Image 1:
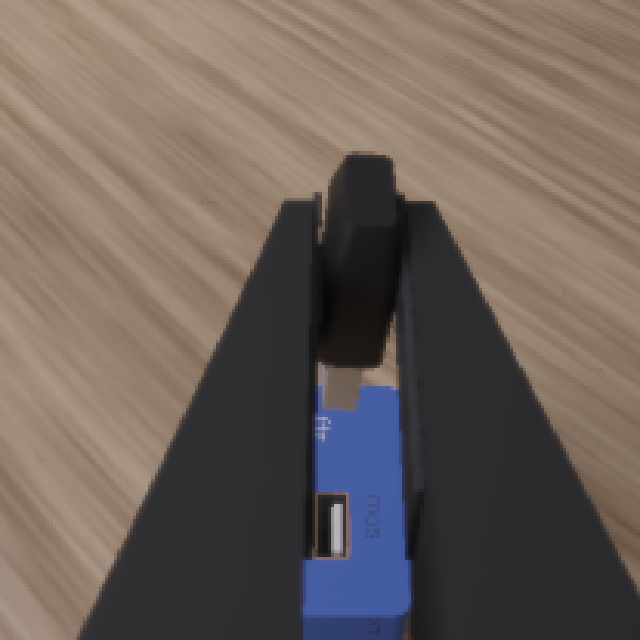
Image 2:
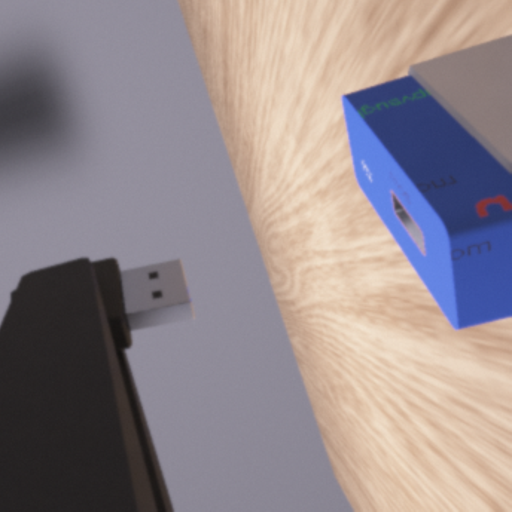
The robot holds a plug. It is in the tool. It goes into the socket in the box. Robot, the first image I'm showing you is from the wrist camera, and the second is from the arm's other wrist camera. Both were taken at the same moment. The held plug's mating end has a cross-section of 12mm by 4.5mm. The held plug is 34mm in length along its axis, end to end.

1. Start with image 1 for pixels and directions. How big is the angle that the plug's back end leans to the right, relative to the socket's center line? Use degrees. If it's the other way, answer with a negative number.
+4.8

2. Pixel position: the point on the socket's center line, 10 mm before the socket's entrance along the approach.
[333, 490]

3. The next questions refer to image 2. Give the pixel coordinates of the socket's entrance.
[407, 221]

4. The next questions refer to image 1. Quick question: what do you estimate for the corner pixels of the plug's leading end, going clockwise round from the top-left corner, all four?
[322, 342], [354, 344], [355, 412], [321, 409]

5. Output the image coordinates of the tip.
[338, 376]

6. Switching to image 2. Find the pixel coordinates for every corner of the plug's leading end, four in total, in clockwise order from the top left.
[180, 257], [191, 301], [195, 319], [184, 275]

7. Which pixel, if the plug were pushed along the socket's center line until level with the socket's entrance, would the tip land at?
[412, 228]

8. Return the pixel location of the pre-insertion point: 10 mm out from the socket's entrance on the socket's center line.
[350, 237]

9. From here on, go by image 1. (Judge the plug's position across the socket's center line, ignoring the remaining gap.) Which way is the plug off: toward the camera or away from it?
Toward the camera, 1.9 mm.

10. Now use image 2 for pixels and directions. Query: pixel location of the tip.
[188, 287]

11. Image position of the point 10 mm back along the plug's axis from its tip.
[134, 298]

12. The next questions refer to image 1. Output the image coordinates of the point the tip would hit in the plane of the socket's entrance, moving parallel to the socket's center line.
[331, 534]

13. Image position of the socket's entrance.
[331, 524]

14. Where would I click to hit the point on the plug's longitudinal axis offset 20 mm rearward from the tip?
[356, 272]
